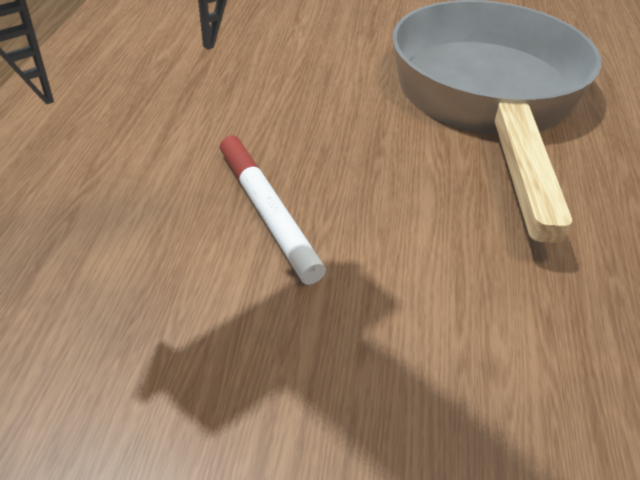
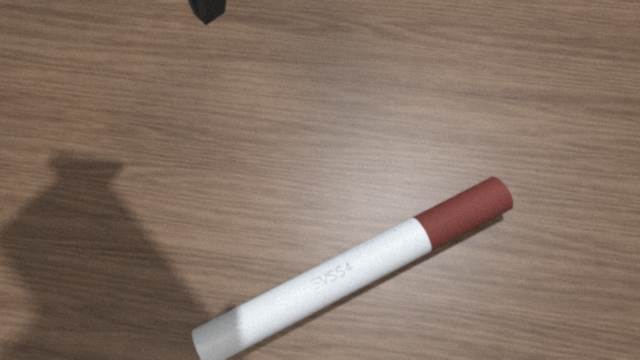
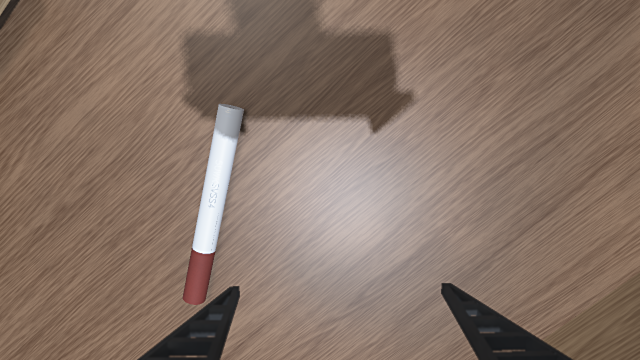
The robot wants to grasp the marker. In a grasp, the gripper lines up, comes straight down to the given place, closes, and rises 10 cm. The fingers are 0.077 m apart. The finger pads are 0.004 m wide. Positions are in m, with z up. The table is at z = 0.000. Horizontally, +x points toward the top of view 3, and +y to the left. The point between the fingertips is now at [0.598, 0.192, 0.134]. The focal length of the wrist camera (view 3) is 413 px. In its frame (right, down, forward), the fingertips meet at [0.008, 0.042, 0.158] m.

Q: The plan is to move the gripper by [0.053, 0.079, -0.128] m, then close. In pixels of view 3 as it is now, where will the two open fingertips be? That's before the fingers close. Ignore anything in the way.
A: [146, 117] and [266, 116]

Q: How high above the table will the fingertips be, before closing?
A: 0.006 m

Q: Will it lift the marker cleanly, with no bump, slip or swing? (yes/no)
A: yes
